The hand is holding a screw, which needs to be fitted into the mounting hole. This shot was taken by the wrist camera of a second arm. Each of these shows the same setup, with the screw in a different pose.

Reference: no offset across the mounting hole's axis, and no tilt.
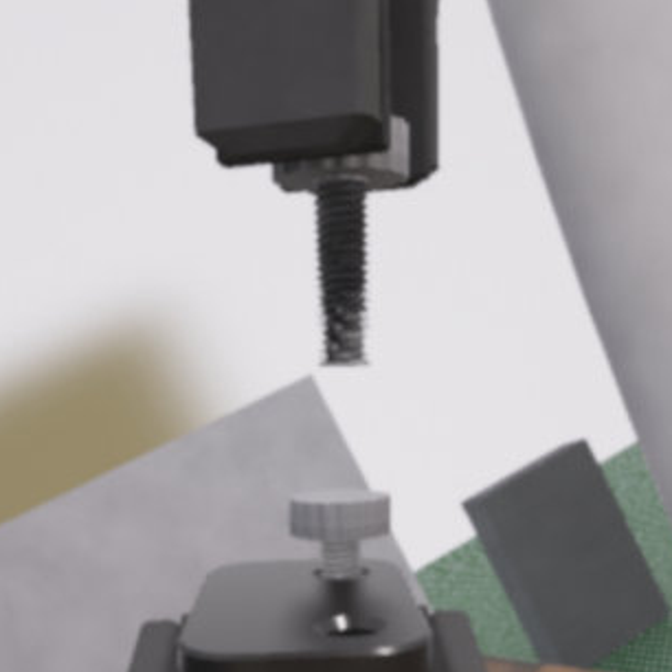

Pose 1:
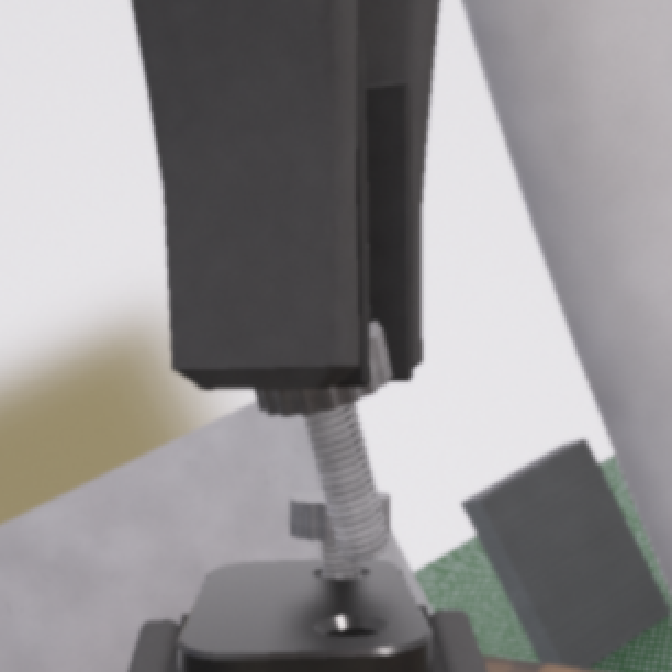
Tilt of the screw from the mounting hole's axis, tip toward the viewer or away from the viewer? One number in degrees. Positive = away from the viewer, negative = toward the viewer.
16.2

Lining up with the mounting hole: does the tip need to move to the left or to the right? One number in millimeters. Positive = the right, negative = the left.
-1.7

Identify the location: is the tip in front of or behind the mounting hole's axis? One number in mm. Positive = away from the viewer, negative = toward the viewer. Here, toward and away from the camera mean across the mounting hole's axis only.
1.5

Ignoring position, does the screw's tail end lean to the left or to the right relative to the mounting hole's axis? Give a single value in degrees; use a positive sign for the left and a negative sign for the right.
11.6

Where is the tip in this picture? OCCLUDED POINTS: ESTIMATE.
x=364, y=548

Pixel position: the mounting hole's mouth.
x=351, y=625

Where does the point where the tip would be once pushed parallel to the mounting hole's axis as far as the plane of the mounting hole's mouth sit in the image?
x=366, y=621
